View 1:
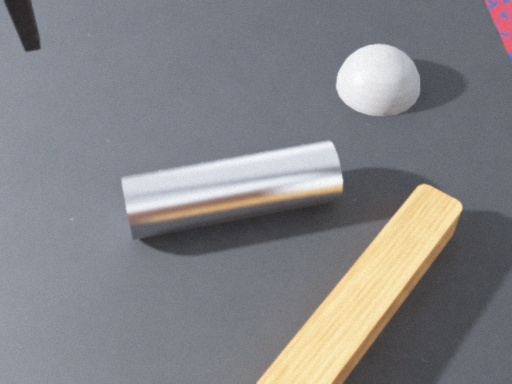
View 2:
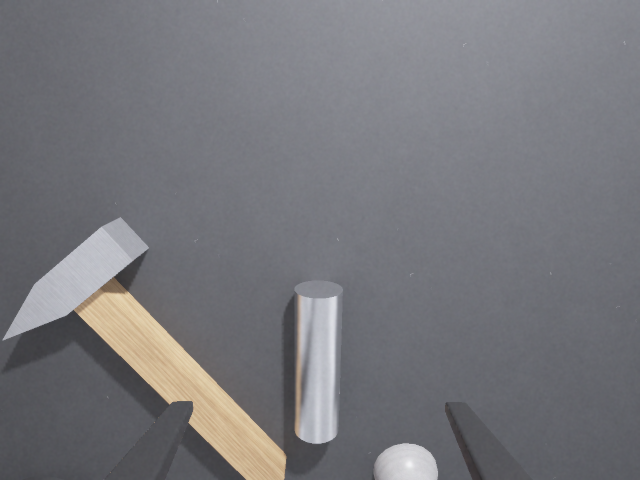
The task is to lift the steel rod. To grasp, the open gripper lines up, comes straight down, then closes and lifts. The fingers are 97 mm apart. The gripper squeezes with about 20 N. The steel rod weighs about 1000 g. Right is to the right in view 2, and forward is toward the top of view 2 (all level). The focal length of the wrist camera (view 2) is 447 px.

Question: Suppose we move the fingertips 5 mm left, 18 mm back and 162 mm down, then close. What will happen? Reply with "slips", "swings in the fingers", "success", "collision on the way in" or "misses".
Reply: slips

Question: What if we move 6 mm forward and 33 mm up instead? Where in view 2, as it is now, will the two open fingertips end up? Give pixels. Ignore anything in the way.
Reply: (163, 454) and (474, 455)

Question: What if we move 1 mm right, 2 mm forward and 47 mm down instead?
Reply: (221, 341) and (421, 342)

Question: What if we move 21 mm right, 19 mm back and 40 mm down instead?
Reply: (263, 388) and (464, 389)

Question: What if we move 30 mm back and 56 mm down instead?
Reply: (226, 388) and (412, 388)

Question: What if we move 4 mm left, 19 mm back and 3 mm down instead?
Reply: (188, 441) and (429, 442)
